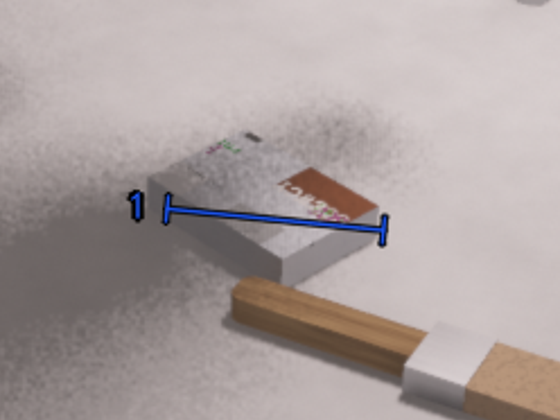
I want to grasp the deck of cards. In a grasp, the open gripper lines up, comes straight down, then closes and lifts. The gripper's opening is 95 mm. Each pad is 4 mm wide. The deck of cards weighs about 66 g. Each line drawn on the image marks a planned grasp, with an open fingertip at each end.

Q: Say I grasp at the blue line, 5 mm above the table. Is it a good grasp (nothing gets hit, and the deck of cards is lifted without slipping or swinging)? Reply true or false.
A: false
